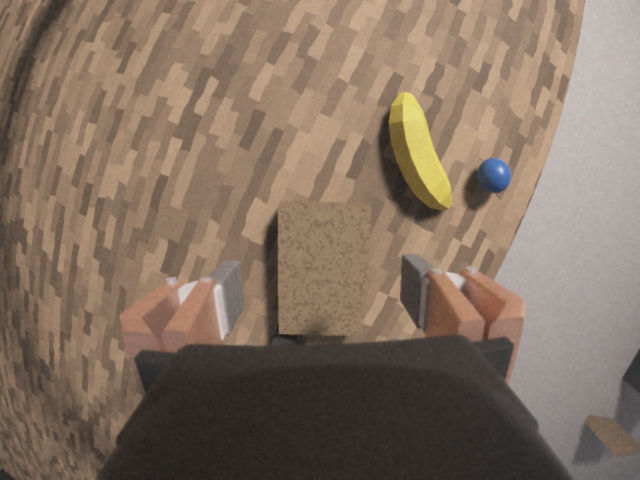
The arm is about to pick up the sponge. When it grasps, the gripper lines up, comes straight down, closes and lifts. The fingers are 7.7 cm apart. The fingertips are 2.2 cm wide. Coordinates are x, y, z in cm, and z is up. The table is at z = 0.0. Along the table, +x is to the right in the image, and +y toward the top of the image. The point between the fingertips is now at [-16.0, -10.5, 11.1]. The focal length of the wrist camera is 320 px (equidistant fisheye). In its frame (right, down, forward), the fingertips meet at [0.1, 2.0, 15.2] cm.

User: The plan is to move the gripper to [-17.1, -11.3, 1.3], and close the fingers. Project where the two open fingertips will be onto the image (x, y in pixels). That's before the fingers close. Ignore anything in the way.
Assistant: [257, 251] and [355, 248]

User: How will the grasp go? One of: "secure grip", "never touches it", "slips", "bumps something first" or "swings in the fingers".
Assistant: bumps something first
